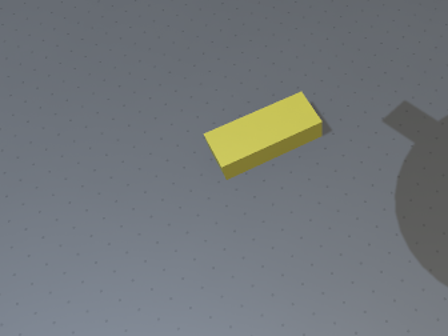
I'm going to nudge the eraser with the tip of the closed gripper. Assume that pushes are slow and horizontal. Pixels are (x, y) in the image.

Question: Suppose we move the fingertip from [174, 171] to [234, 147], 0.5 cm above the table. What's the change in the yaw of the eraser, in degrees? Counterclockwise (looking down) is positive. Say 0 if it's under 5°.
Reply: 0

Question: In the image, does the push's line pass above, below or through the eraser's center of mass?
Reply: Through it

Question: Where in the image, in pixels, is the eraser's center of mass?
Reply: [264, 135]

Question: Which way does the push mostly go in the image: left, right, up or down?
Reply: right
